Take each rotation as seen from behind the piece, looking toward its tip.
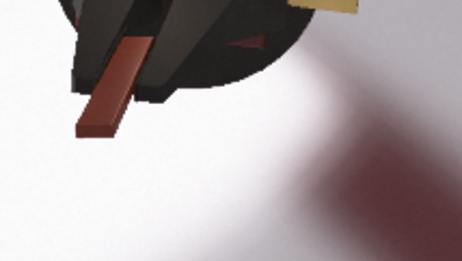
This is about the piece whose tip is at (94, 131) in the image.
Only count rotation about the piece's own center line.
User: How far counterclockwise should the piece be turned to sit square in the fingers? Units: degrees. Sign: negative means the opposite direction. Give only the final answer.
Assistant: 9
